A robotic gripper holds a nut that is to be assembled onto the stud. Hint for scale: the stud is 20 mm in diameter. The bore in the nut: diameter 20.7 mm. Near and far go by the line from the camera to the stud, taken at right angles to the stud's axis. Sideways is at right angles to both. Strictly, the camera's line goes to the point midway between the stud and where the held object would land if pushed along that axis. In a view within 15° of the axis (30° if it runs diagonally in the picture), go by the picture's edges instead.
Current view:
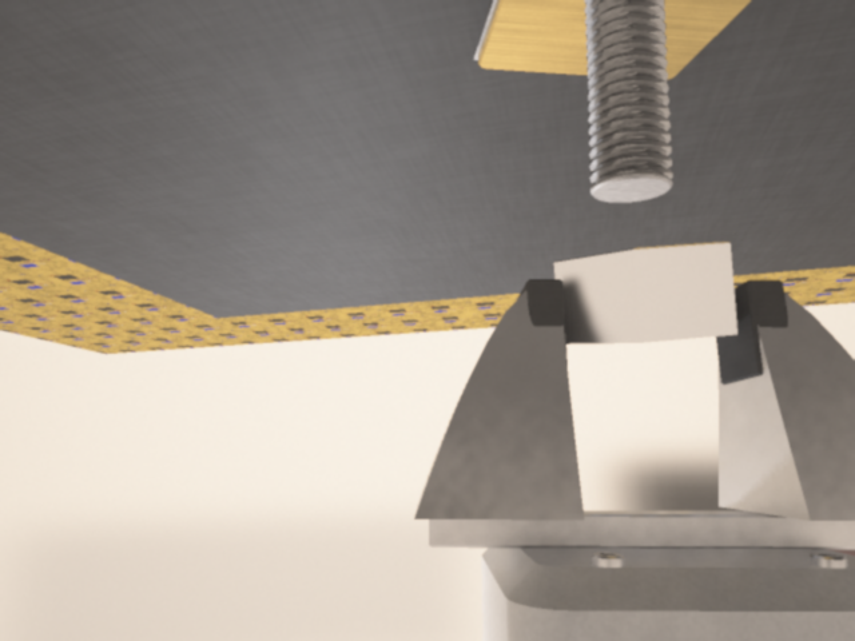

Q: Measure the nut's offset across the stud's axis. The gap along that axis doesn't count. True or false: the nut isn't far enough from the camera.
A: True
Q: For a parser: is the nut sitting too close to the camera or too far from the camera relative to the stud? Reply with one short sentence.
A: It is too close to the camera.
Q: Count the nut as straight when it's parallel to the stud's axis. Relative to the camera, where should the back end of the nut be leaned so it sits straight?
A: Toward the camera
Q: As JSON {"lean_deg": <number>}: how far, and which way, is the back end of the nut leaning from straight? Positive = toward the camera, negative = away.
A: {"lean_deg": -8}
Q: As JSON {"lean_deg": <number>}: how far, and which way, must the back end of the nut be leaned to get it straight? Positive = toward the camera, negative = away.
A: {"lean_deg": 8}
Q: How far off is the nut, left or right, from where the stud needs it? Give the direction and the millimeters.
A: 1.4 mm right
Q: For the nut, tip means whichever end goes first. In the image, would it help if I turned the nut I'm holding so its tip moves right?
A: Yes
